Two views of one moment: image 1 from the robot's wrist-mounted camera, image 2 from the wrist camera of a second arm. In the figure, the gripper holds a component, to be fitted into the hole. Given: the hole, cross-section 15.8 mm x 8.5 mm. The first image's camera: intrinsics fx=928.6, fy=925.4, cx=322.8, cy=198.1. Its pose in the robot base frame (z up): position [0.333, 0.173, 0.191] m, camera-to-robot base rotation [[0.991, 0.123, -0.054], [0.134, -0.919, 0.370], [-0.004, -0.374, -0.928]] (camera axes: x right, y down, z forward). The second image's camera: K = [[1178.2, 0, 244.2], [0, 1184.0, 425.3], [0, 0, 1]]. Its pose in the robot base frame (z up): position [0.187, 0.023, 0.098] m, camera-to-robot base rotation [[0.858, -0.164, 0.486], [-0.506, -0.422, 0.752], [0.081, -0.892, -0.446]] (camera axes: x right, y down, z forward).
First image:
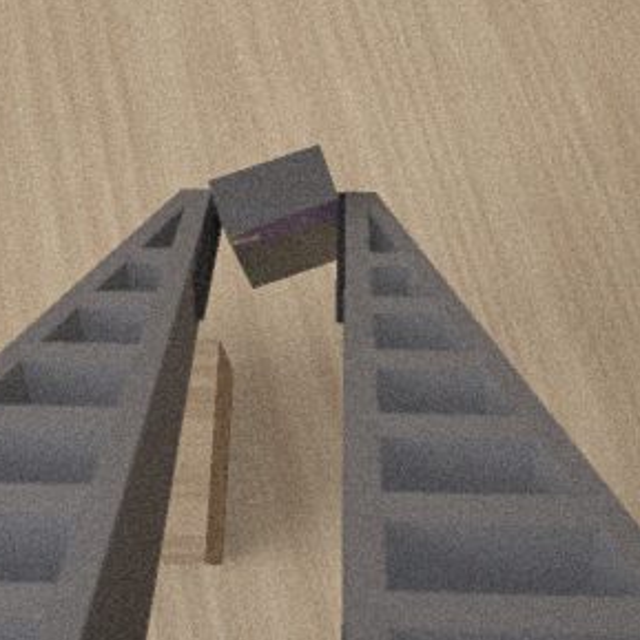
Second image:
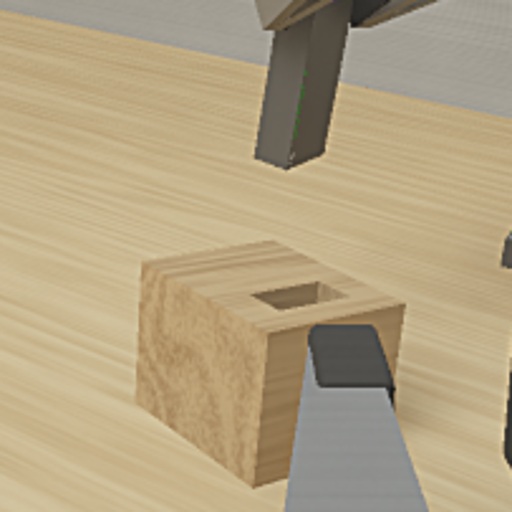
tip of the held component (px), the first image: (288, 253)
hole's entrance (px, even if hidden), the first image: (120, 491)
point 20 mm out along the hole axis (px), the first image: (91, 481)
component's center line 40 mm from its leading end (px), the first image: (273, 191)
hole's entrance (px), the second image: (300, 295)
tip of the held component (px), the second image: (289, 156)
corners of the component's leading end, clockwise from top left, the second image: (253, 158), (292, 143), (323, 155), (286, 171)
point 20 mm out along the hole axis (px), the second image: (312, 180)
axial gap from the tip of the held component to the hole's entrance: 12.2 mm
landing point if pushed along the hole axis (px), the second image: (283, 215)
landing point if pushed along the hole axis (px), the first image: (290, 274)
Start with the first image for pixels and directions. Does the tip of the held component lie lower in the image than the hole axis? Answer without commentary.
no
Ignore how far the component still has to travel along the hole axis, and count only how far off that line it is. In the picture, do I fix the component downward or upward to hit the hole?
Fix it downward in the picture.
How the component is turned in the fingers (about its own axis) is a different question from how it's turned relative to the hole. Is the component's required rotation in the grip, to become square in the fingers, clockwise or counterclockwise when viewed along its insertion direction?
Clockwise
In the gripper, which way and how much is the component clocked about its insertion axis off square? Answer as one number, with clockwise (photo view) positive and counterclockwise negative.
-20°
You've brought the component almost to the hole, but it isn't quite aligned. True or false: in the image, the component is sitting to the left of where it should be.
False
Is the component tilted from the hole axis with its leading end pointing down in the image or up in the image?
up
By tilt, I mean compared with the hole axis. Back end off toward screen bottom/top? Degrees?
Toward screen bottom, 7°
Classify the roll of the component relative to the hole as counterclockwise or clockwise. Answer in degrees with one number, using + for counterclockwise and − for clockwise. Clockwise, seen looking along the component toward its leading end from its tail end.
20
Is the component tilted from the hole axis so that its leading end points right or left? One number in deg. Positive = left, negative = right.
0
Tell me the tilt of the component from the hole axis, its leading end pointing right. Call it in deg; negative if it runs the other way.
0
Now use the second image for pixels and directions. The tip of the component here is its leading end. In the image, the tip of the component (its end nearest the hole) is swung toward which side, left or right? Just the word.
left
